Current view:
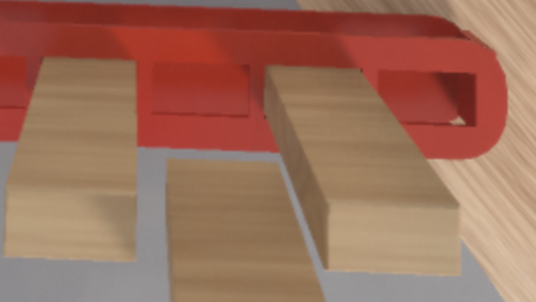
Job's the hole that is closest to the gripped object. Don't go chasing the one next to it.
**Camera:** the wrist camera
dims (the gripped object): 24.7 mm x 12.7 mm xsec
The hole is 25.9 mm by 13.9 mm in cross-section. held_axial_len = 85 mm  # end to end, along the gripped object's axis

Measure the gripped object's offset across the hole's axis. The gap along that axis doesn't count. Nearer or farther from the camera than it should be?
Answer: farther
